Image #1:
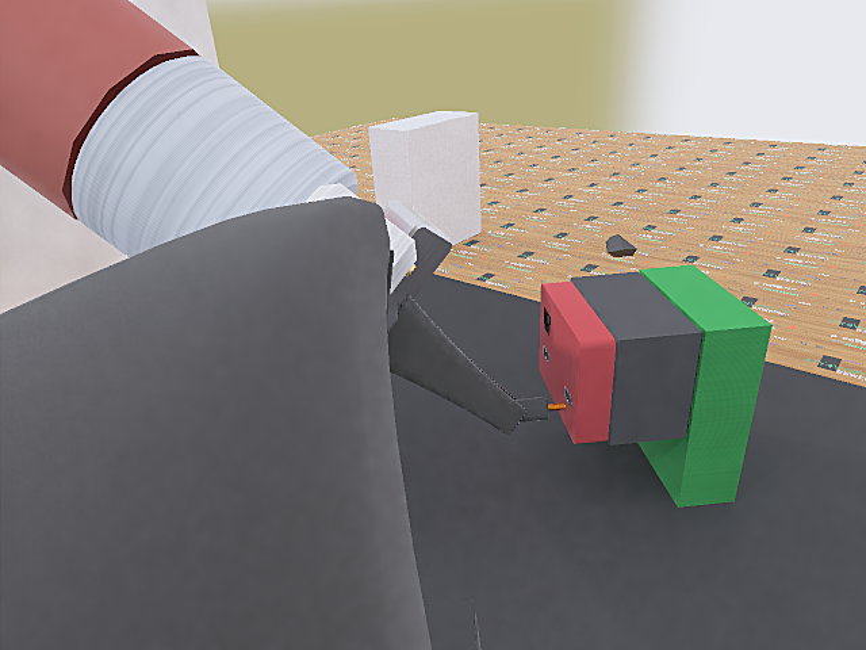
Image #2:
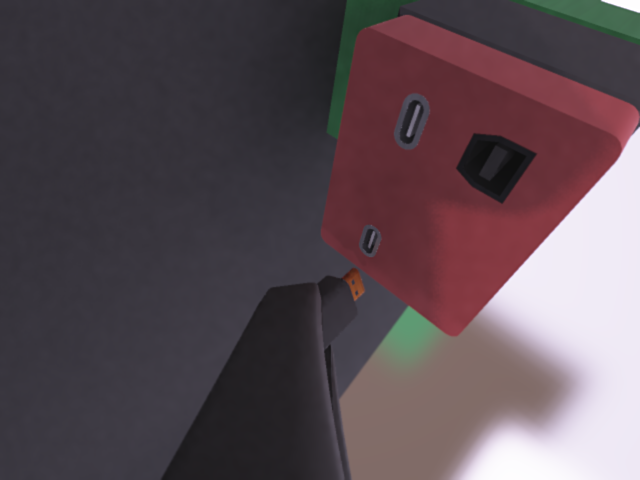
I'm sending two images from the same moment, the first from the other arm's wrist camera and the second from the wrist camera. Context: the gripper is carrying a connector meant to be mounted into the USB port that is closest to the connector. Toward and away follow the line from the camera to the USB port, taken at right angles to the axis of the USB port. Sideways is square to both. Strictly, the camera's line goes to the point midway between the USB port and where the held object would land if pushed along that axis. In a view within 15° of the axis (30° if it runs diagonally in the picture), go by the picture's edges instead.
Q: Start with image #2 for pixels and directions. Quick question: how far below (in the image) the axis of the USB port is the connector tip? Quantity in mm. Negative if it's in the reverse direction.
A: +5.5
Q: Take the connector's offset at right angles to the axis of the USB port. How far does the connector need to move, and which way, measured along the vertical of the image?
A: 5.5 mm toward the top
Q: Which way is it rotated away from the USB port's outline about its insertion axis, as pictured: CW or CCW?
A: CCW
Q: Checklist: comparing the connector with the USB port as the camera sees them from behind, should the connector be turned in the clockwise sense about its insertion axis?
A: Yes
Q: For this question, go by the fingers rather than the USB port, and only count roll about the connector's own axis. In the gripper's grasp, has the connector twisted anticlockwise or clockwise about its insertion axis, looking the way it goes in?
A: Anticlockwise
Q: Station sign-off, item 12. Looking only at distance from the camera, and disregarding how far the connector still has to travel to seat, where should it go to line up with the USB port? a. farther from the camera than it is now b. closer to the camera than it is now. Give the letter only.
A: b
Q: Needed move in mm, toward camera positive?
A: 8.6 mm
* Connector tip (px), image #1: (562, 406)
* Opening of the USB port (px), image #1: (567, 396)
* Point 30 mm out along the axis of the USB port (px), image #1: (494, 403)
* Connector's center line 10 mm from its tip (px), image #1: (537, 408)
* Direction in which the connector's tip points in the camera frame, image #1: [0.99, -0.09, 0.04]
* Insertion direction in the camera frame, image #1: [0.99, -0.09, 0.04]
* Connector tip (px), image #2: (358, 279)
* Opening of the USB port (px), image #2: (369, 241)
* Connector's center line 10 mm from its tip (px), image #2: (335, 301)
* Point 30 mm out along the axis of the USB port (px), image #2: (289, 312)
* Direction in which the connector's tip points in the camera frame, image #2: [0.67, -0.51, 0.55]
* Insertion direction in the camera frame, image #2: [0.66, -0.51, 0.55]
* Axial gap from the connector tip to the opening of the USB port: 5.0 mm
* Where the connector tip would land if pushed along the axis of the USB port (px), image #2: (369, 269)
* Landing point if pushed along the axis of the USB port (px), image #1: (575, 404)
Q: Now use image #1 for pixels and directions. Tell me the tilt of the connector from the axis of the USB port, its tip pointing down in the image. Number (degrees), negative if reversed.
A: 0
